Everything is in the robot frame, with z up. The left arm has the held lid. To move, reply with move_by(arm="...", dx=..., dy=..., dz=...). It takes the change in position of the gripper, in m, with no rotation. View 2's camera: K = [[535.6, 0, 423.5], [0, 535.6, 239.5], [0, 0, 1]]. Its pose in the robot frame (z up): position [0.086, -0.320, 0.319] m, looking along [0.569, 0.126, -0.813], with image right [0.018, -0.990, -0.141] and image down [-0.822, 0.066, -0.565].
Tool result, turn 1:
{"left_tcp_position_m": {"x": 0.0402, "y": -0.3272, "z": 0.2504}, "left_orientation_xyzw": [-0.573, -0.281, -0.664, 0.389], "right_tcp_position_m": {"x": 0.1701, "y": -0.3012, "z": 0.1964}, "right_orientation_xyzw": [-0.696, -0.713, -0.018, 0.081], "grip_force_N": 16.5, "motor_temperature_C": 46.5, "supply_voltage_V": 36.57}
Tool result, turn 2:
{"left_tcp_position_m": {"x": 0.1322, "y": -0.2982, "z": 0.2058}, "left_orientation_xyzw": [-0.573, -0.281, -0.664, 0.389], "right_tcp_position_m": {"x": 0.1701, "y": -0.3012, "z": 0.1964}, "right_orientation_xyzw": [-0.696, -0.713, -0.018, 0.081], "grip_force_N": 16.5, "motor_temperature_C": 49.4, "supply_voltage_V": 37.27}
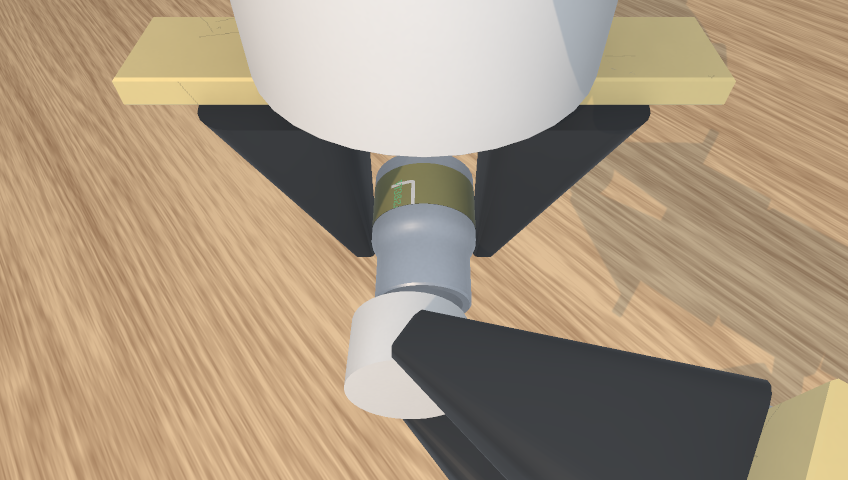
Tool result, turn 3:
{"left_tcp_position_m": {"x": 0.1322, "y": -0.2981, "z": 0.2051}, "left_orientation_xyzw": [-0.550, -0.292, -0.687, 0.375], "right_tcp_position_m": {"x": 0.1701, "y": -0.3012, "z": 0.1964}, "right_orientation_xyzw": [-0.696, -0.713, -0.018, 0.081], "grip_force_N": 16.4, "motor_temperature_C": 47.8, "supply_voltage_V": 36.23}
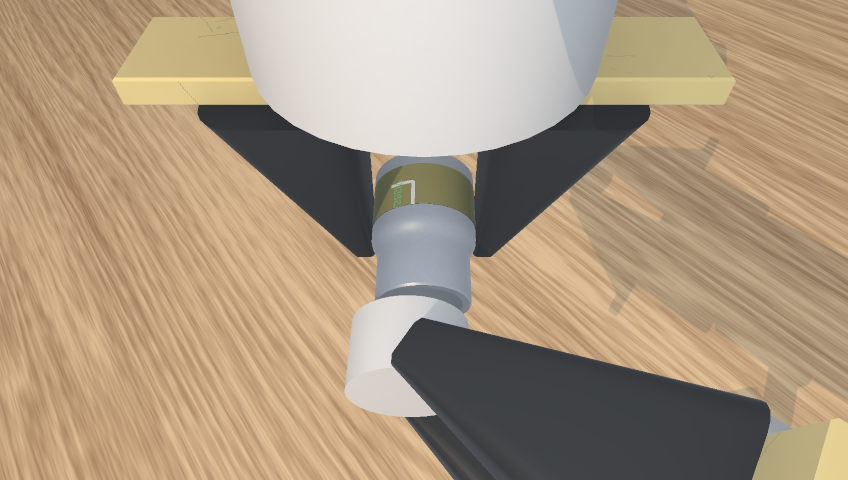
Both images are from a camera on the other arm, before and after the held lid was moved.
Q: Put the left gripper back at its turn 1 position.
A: move_by(arm="left", dx=-0.0920, dy=-0.0291, dz=0.0453)
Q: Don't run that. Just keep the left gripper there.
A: move_by(arm="left", dx=0.0000, dy=0.0000, dz=0.0000)
